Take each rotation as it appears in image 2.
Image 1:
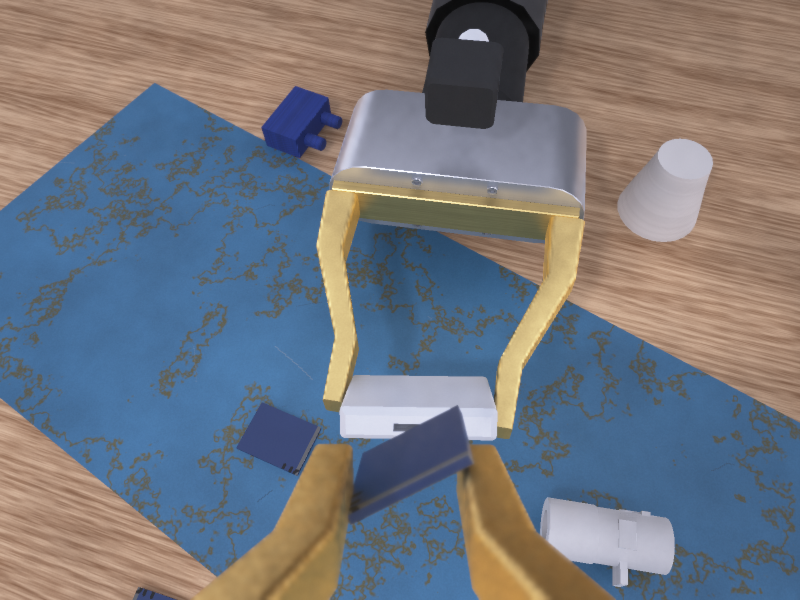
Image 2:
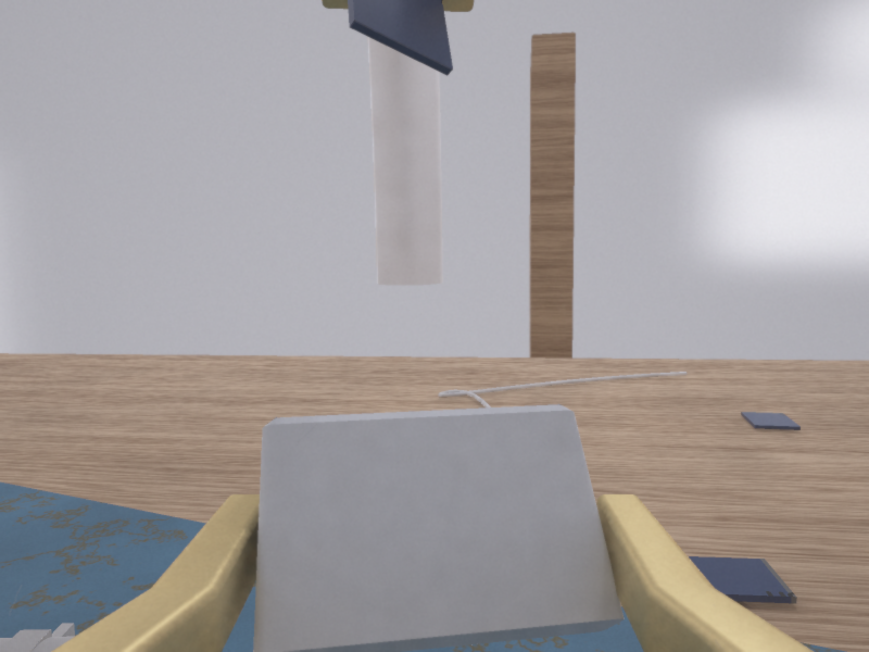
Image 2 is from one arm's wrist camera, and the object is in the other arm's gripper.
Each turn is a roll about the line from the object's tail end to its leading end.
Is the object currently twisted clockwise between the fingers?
yes
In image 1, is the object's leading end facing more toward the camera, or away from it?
away
